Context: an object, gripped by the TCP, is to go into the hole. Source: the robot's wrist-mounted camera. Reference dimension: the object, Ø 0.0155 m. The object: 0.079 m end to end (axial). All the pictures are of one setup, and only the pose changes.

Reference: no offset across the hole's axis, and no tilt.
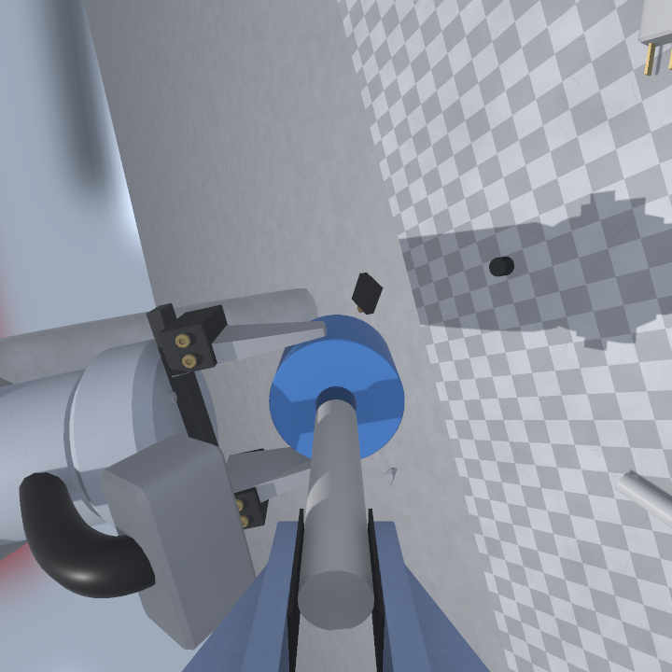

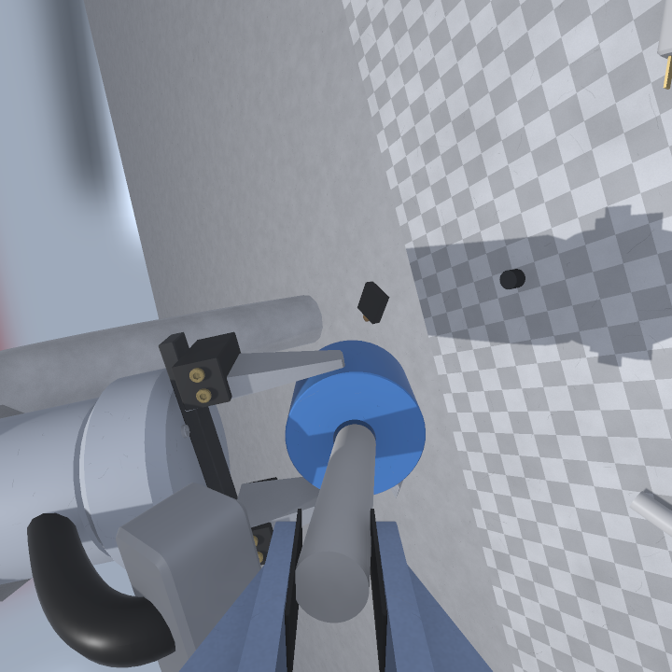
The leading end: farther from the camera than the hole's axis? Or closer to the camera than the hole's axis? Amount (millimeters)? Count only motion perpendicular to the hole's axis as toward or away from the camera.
farther, 0.5 mm
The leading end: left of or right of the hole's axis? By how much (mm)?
right, 0.2 mm
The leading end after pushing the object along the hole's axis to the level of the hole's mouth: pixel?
(355, 439)
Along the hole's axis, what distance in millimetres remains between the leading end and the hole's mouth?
3.0 mm

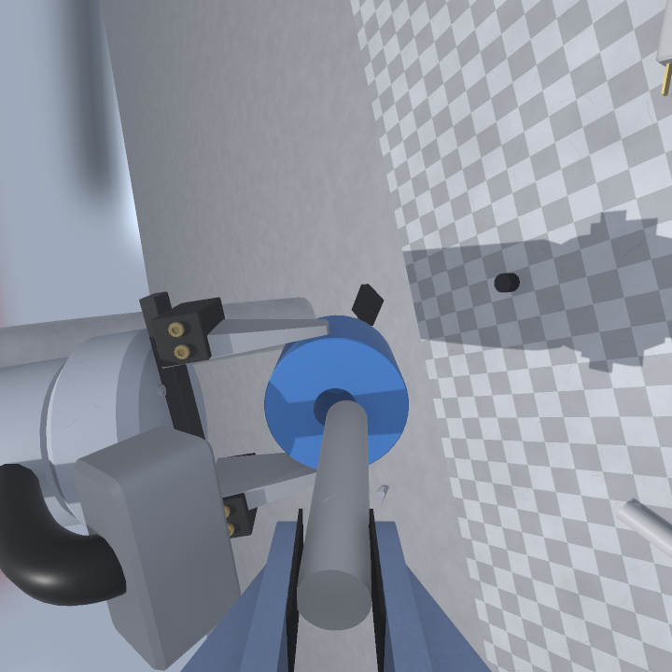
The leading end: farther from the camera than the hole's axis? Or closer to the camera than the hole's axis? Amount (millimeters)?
farther, 3.9 mm
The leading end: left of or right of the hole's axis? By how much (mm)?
right, 4.2 mm
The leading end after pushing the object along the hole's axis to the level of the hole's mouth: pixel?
(346, 418)
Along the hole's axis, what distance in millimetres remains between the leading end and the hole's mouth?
0.8 mm

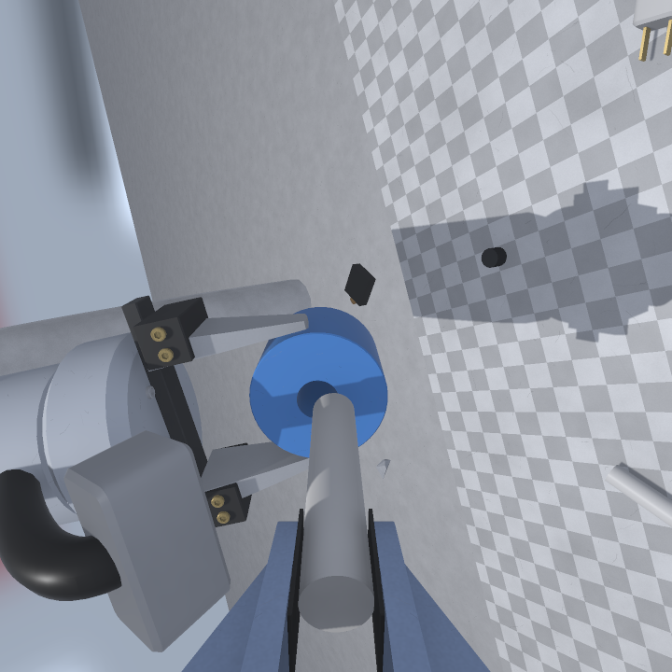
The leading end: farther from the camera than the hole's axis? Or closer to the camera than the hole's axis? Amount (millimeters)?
farther, 0.3 mm
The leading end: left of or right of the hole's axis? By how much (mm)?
right, 6.2 mm
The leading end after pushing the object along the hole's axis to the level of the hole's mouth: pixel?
(333, 401)
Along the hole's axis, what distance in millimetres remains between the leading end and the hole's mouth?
8.7 mm

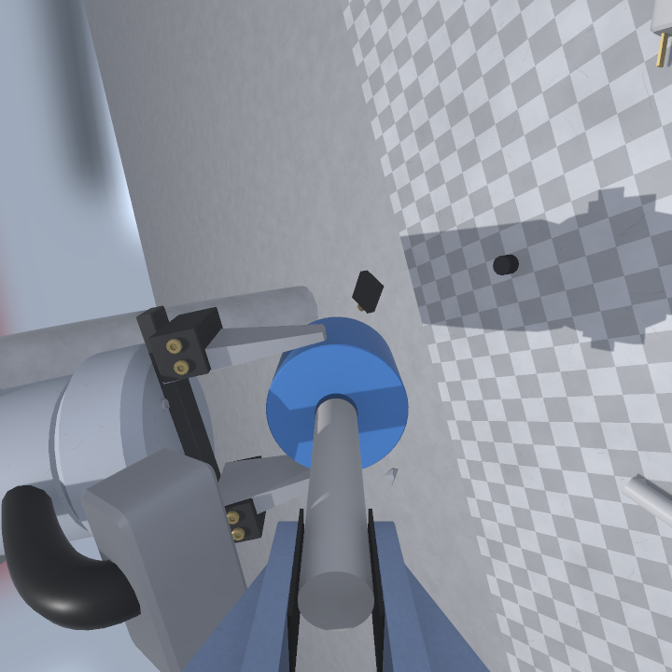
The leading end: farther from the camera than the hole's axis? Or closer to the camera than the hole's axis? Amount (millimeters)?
farther, 0.3 mm
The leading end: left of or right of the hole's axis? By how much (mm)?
0.0 mm
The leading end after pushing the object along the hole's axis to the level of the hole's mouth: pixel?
(336, 414)
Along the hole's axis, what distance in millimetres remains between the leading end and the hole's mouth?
2.7 mm

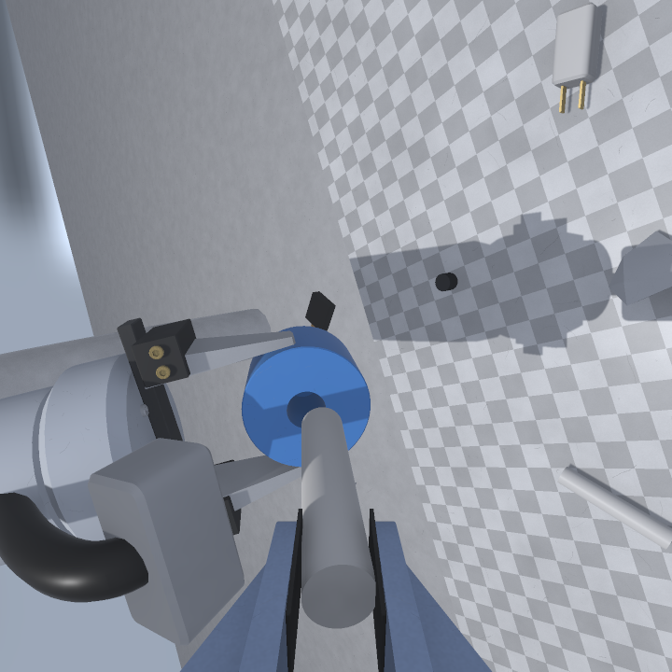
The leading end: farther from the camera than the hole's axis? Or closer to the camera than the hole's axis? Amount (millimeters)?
closer, 0.9 mm
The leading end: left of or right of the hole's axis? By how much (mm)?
right, 4.9 mm
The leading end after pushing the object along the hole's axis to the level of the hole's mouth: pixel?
(317, 405)
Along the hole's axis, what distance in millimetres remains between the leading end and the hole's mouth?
19.8 mm

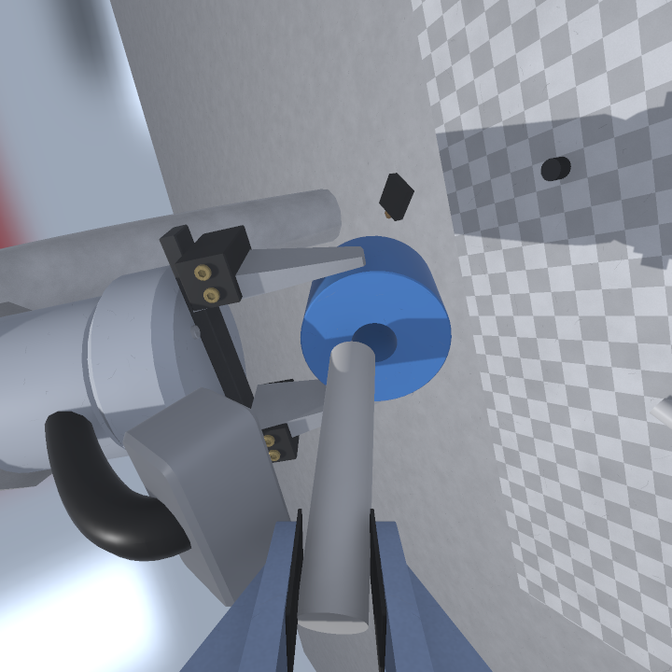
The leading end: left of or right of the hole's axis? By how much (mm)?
left, 7.7 mm
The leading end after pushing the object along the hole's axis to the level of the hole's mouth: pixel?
(353, 343)
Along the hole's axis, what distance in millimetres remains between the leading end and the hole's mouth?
9.5 mm

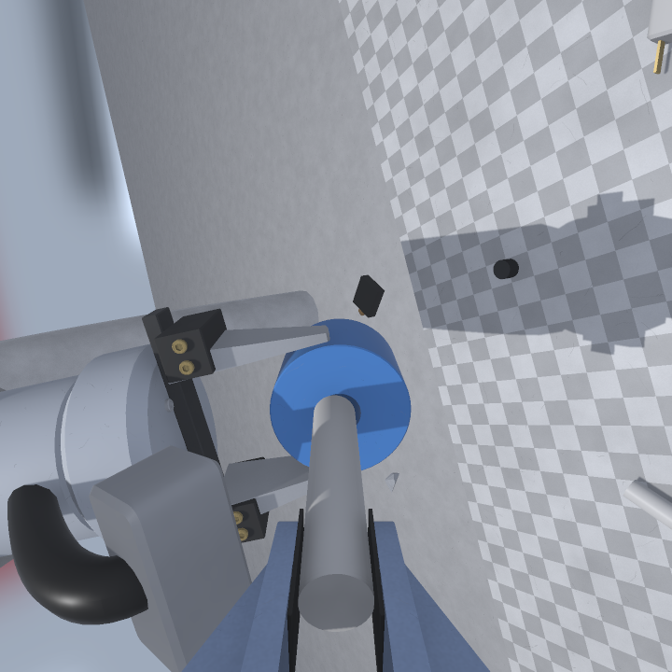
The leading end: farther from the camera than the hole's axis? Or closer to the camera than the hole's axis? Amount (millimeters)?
closer, 1.8 mm
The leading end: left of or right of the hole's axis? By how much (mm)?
left, 1.9 mm
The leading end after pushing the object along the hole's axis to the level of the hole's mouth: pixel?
(334, 409)
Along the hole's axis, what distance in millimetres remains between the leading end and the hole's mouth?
3.9 mm
